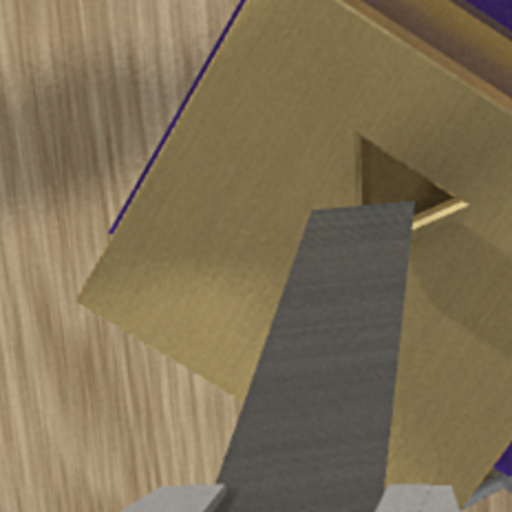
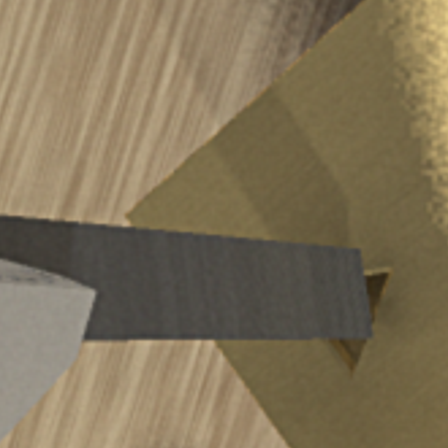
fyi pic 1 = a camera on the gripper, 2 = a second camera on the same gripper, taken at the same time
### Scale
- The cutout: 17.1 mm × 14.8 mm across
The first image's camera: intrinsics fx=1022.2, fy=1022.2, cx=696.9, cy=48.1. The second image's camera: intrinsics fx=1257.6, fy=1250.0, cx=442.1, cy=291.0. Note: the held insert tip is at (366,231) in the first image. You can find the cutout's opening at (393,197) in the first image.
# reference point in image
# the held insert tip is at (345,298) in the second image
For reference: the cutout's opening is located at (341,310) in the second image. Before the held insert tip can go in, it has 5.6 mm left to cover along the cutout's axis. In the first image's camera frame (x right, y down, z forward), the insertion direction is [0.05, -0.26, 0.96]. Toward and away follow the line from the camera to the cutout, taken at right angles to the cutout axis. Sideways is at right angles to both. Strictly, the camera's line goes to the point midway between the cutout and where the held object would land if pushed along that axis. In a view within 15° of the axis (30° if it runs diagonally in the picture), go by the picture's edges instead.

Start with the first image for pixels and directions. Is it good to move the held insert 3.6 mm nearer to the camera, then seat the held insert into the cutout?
No. Swing the held insert's back end 11° to the left and 11° further from the camera, pivoting on its tip. Roll it 34° clockwise, as seen from its back end. Then make that move, and guide it straight in.

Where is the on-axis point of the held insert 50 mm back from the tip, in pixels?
(321,446)

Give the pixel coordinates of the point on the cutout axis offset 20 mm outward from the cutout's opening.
(339,260)

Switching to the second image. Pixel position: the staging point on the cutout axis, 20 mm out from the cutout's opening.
(289,318)

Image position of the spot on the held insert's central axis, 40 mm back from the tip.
(153,291)

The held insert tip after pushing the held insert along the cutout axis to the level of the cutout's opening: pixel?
(359,297)

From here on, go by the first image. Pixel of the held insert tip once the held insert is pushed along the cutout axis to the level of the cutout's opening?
(380,215)

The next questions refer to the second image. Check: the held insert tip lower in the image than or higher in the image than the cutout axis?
higher
